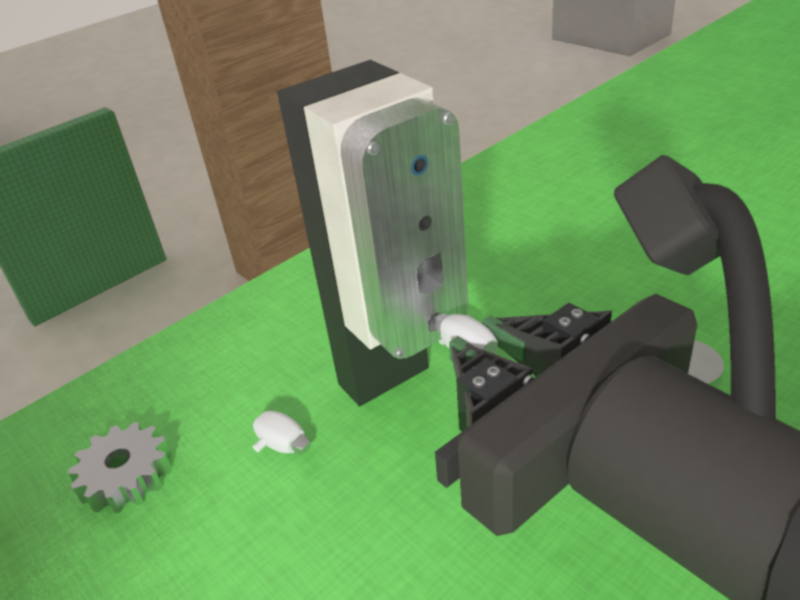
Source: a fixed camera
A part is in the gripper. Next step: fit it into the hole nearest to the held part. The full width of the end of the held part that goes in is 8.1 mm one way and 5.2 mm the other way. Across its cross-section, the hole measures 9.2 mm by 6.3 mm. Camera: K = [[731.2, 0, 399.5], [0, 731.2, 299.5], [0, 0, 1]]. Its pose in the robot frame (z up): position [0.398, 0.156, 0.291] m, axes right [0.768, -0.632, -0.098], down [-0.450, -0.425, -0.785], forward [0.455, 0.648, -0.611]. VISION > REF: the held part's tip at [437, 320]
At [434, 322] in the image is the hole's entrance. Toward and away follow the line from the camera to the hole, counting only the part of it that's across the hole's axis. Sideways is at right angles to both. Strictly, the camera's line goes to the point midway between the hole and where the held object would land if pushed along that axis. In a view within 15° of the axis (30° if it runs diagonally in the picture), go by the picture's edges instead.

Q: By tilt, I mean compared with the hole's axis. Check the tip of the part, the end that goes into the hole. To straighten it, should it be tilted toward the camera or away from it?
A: Away from it
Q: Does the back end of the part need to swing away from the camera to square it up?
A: No
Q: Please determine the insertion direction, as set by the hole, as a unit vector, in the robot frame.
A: [0.08, 1.00, 0.00]
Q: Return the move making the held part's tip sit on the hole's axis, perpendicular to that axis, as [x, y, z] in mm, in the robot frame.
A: [-1.0, 0.1, -1.6]
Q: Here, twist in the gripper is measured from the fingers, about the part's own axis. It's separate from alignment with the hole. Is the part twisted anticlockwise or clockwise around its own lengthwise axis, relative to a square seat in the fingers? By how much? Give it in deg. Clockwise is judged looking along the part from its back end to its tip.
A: 0°
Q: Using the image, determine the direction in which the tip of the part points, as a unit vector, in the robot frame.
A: [-0.03, 1.00, -0.02]
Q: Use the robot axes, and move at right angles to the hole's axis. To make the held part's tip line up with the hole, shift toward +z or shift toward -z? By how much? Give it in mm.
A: -z, 1.6 mm
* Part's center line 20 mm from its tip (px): [468, 338]
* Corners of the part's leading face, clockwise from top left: [434, 317], [440, 313], [440, 323], [435, 326]
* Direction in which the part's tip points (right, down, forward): [-0.65, -0.40, 0.65]
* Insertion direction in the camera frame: [-0.57, -0.46, 0.68]
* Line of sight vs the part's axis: 53°
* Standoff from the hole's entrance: 1.5 mm
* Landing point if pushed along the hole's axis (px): [435, 318]
